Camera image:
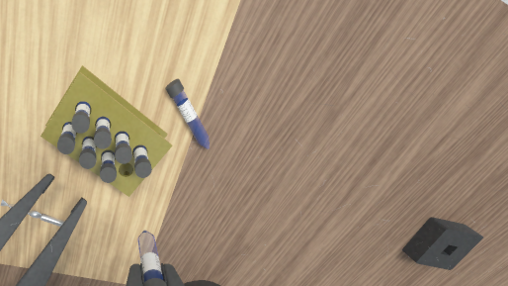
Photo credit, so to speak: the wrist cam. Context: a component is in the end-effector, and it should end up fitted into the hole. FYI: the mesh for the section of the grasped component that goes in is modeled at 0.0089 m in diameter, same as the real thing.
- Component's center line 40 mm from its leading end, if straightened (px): (152,278)
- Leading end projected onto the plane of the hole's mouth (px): (135,171)
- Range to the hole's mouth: 27.3 cm
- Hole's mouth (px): (125,169)
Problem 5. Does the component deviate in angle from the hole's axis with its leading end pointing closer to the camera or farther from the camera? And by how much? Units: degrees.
Farther, 1.9 degrees
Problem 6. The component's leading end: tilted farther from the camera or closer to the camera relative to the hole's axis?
Farther
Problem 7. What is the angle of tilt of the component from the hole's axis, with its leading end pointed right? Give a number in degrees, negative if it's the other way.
-0.4
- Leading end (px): (145,231)
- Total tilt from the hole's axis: 1.9 degrees
